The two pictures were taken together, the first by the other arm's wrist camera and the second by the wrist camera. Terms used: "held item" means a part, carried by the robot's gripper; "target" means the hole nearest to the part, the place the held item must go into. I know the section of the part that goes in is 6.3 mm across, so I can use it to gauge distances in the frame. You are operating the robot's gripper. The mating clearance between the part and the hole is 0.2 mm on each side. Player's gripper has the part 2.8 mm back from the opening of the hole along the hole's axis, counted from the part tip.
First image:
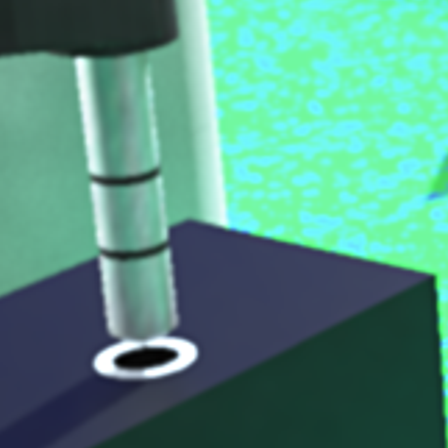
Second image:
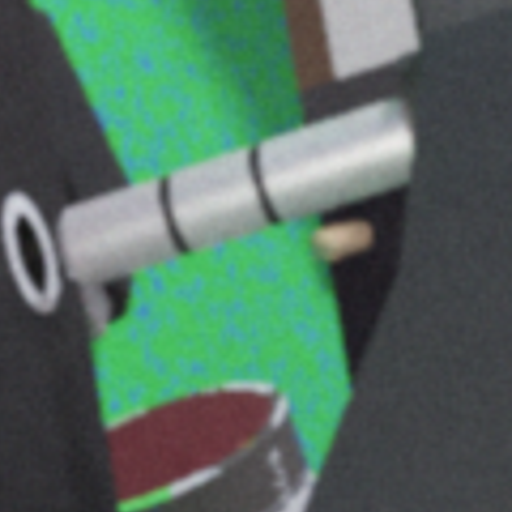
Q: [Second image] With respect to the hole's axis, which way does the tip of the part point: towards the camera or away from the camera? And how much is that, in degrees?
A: away, 0.4 degrees
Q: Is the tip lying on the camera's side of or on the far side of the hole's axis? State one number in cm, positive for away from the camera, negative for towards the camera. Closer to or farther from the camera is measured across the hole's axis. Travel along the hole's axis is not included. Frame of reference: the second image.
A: 0.05
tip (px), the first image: (144, 335)
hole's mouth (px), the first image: (145, 358)
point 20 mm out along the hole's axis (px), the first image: (124, 166)
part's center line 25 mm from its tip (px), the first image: (115, 91)
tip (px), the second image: (68, 250)
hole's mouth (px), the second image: (31, 253)
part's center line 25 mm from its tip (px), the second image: (364, 153)
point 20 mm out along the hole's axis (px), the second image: (266, 175)
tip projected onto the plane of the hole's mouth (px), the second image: (35, 261)
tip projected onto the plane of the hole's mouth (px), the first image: (147, 361)
